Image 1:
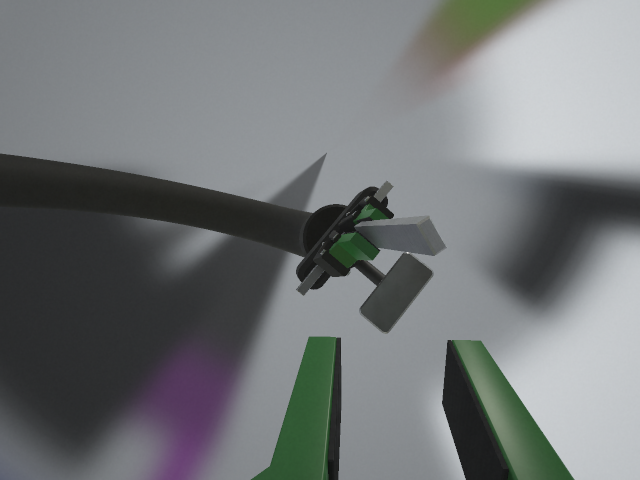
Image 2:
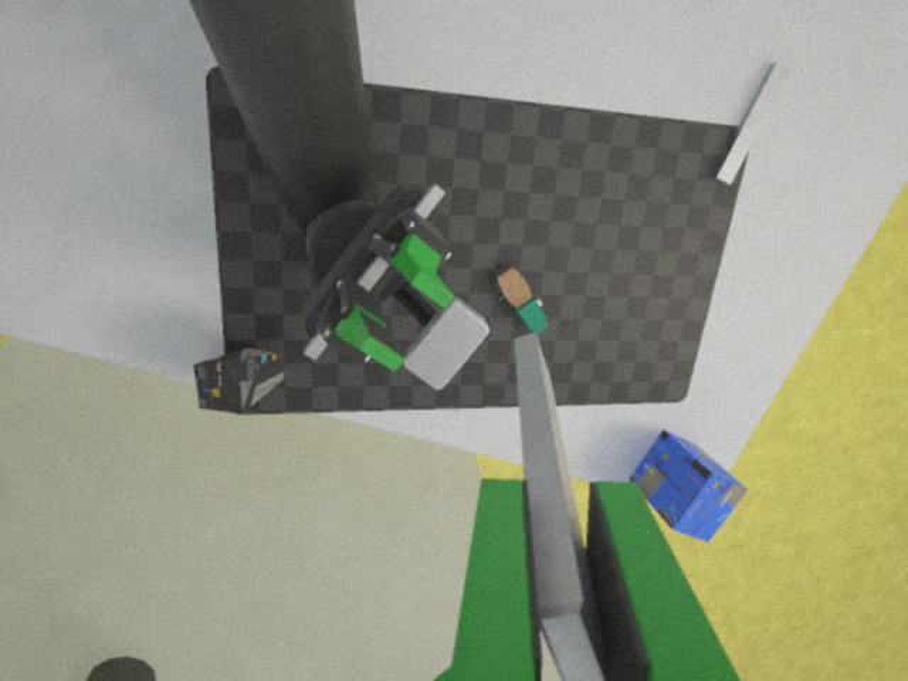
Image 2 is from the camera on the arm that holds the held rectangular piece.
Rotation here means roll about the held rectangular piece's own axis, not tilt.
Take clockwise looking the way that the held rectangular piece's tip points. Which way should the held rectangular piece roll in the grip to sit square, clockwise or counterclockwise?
clockwise

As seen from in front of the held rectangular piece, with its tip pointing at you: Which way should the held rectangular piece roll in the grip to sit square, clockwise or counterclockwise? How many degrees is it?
counterclockwise, 18°
